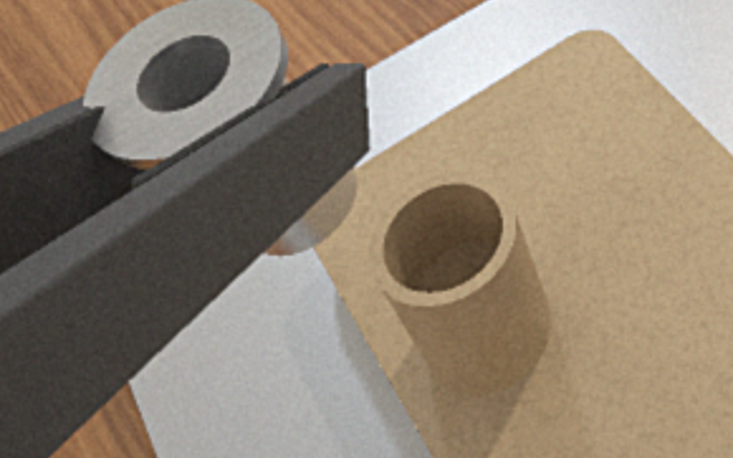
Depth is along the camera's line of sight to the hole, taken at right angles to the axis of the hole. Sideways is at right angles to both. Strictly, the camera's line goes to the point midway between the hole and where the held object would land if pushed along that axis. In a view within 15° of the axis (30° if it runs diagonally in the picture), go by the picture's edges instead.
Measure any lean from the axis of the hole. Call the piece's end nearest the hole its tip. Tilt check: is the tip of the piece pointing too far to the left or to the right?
right

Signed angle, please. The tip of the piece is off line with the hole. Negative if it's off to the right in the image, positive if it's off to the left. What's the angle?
-5°

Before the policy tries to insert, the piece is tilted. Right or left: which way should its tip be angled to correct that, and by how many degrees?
Left, 5 degrees

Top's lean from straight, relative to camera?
3° toward the camera.

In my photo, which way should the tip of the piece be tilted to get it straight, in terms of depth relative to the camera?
Toward the camera

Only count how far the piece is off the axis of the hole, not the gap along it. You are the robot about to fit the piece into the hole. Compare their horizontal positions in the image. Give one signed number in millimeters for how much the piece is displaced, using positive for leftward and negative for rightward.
+14.1 mm

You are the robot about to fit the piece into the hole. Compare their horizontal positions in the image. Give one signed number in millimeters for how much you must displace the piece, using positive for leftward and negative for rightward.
-14.1 mm

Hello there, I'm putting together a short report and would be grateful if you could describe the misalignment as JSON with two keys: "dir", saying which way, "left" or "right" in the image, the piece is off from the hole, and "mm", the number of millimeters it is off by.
{"dir": "left", "mm": 14.1}
